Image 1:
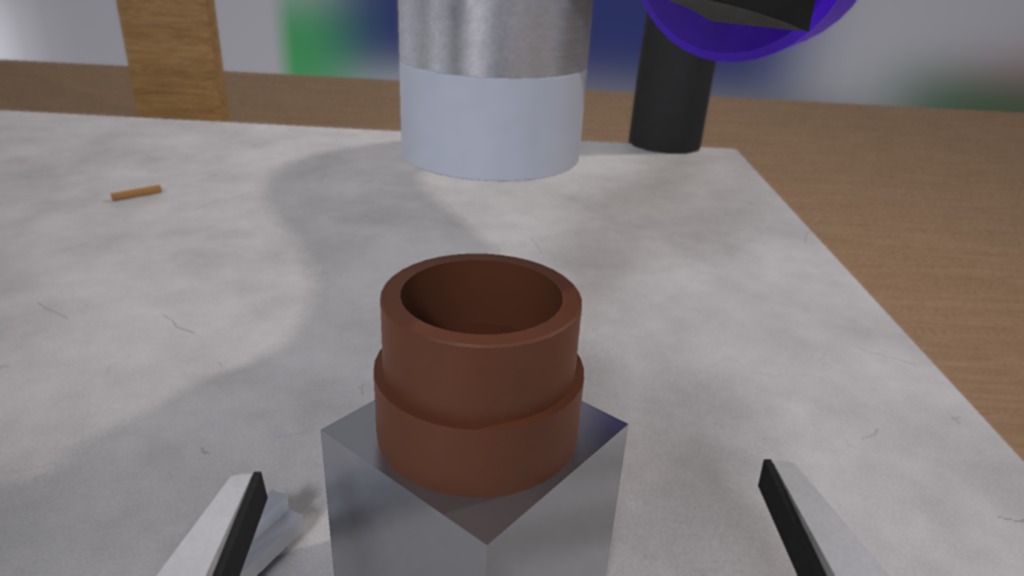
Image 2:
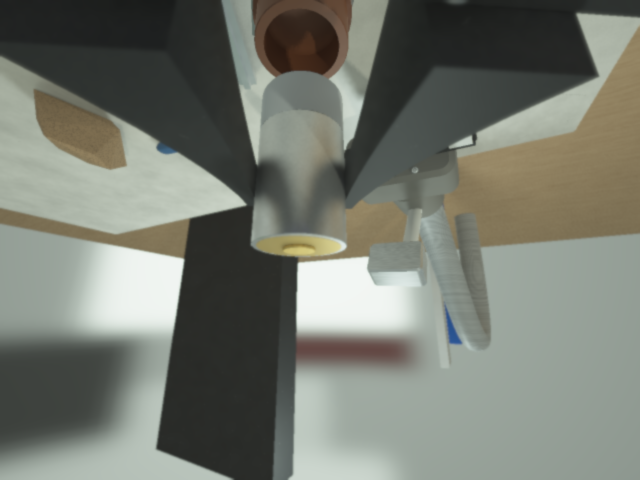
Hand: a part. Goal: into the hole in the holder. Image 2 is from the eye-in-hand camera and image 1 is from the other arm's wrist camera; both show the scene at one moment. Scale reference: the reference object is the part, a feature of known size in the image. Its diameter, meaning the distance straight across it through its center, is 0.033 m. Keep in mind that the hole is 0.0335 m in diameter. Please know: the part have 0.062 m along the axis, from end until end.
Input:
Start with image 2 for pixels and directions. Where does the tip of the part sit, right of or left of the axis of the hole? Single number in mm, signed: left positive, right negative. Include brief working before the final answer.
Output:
Tip at (302, 104), hole at (301, 49)
Gap along the axis ≈ 29.6 mm
Pushed straight in, it lands at (304, 49)
Its miss has a component of 2.4 px right
Scale that way ≈ 2.25 px/mm
Offset = 2.4 / 2.25 = 1.1 mm
Answer: -1.1

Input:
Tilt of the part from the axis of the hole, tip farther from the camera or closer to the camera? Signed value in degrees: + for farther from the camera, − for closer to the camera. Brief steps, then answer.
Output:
If it were straight, the part would be seen about 48° from end-on
It's seen about 48° from end-on
Its tail end leans 48 - 48 = 0°
Answer: 0
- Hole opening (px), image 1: (481, 293)
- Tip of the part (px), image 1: (490, 154)
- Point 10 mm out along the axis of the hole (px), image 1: (483, 249)
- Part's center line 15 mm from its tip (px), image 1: (493, 72)
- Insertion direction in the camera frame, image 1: [-0.05, 0.89, 0.45]
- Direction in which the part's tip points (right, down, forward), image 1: [-0.05, 0.89, 0.45]
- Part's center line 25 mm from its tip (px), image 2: (301, 157)
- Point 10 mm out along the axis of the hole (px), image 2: (301, 66)
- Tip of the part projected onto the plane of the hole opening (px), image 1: (485, 295)

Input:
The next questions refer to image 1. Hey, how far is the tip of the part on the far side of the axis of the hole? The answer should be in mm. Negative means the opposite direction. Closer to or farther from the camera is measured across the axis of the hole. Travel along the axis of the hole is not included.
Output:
-0.7

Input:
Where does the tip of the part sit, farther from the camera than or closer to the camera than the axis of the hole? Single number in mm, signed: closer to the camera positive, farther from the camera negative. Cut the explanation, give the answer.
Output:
0.7
